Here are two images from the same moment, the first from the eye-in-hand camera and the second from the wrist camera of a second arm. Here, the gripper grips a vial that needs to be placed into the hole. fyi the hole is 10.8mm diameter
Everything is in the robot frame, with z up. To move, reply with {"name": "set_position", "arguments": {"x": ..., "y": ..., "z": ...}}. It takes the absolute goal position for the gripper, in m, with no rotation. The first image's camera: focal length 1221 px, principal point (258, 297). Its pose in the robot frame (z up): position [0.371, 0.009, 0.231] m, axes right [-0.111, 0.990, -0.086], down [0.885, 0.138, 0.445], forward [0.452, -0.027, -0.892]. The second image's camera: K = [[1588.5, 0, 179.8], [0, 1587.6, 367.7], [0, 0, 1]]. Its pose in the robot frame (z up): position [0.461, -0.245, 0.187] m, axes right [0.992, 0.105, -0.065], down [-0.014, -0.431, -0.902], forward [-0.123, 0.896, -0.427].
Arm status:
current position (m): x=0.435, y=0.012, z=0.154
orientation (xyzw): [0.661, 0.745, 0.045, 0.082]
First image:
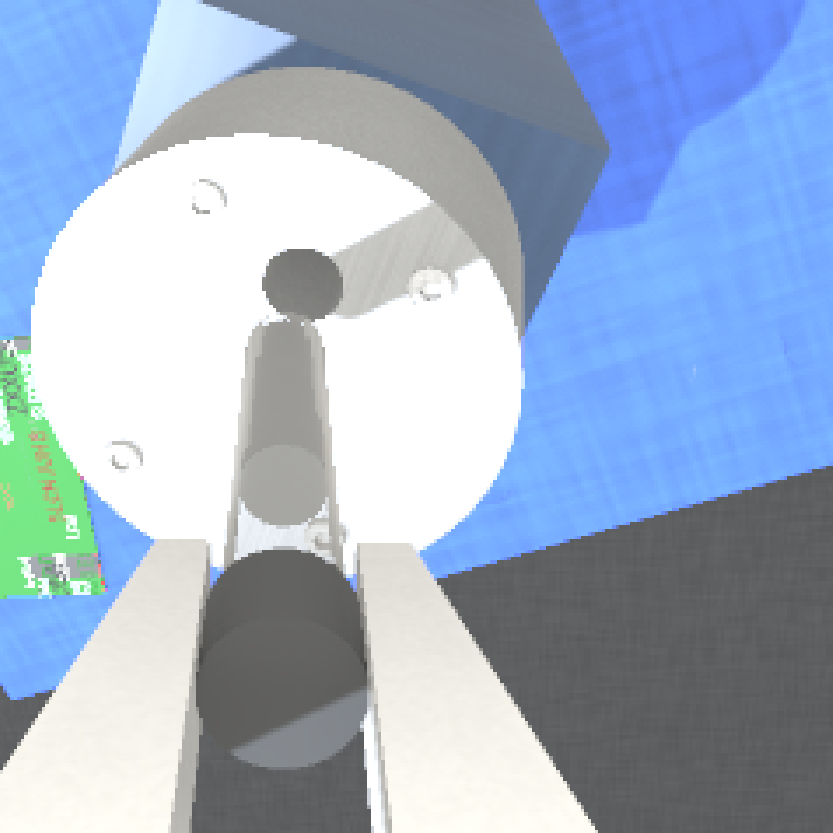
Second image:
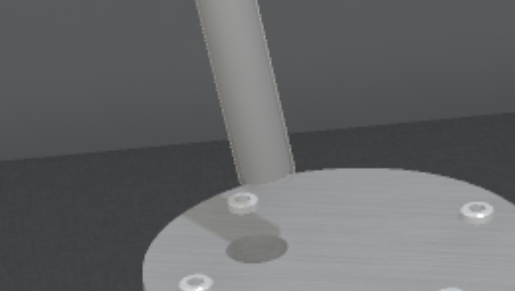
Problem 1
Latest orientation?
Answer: [0.661, 0.745, 0.045, 0.082]
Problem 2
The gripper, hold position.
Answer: {"name": "set_position", "arguments": {"x": 0.435, "y": 0.012, "z": 0.154}}
